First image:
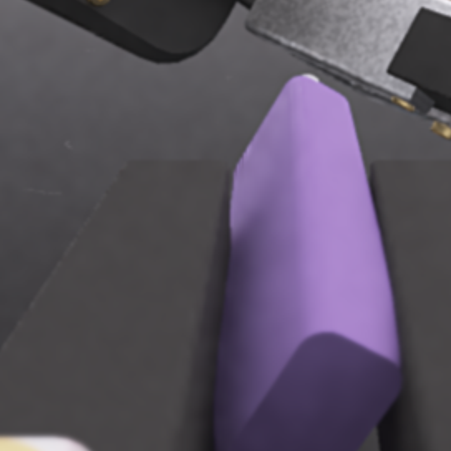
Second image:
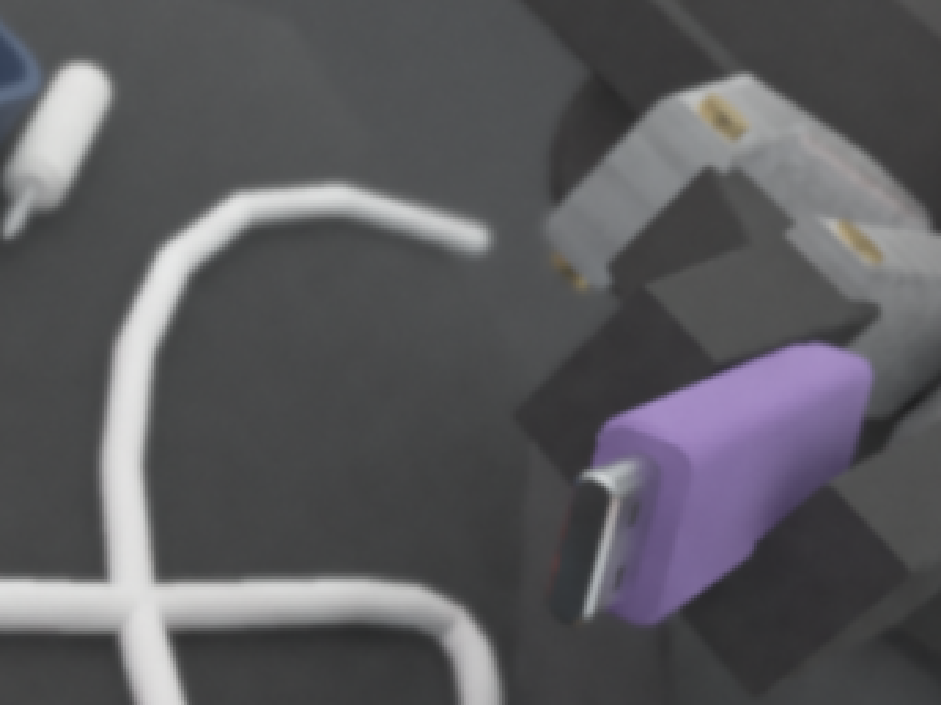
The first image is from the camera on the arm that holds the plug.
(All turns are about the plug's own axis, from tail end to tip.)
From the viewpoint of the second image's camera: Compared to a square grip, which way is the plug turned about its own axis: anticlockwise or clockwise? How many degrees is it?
Anticlockwise, 31 deg
